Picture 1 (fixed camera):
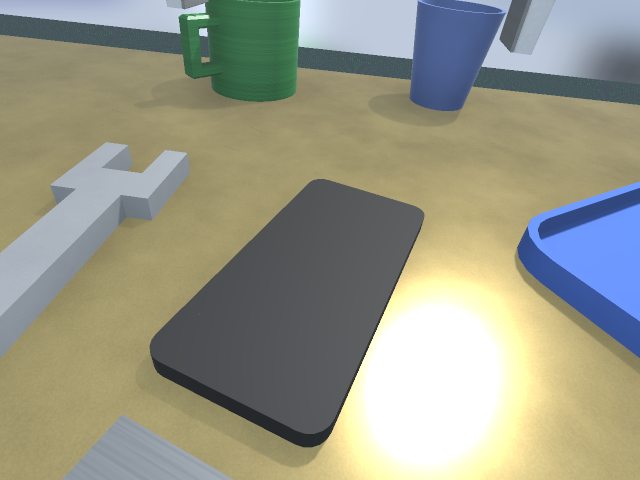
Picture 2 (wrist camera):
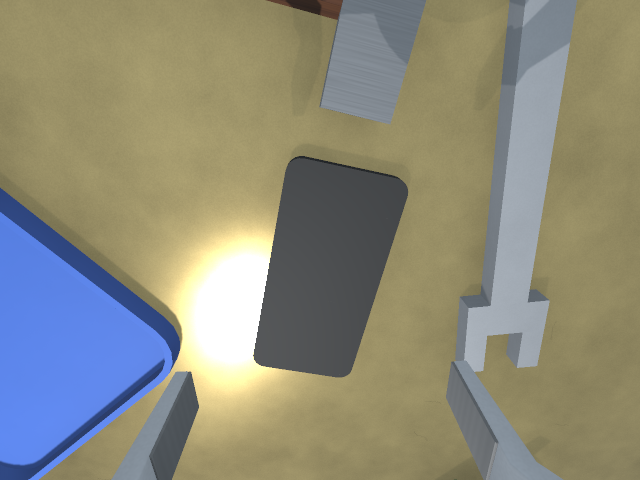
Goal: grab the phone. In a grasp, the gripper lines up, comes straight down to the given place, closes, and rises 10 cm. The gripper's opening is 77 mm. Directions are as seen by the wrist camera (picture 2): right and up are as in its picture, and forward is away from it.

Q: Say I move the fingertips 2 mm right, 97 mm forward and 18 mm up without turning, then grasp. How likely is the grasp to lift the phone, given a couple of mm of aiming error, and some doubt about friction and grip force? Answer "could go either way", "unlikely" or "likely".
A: could go either way

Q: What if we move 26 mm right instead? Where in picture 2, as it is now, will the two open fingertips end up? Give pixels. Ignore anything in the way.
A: (282, 389) and (534, 379)

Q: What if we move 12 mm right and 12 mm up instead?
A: (234, 351) and (486, 341)

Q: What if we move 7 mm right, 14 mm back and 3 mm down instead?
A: (200, 427) and (494, 415)

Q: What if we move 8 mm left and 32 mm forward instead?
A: (204, 353) and (397, 346)
